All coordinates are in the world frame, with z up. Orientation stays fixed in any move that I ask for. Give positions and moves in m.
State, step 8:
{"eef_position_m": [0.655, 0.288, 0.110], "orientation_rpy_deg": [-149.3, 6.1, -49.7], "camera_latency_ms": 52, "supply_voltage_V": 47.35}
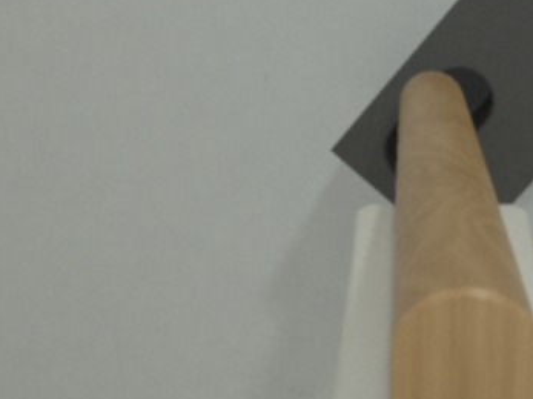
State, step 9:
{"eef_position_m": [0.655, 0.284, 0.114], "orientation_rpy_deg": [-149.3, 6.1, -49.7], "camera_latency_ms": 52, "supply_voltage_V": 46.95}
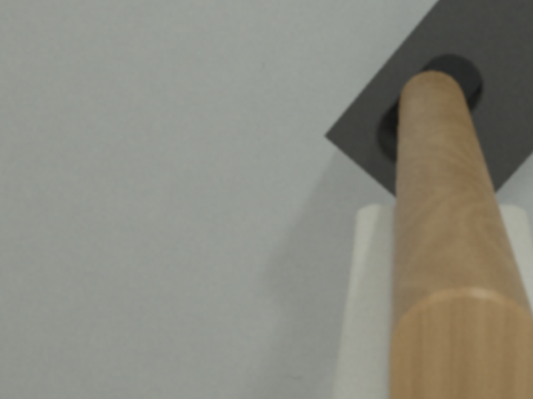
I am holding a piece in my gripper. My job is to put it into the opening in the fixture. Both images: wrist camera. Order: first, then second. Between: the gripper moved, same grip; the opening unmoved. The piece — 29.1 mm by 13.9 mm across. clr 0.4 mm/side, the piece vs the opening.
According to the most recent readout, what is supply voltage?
46.95 V
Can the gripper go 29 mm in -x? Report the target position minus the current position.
[-0.029, 0.000, 0.000]
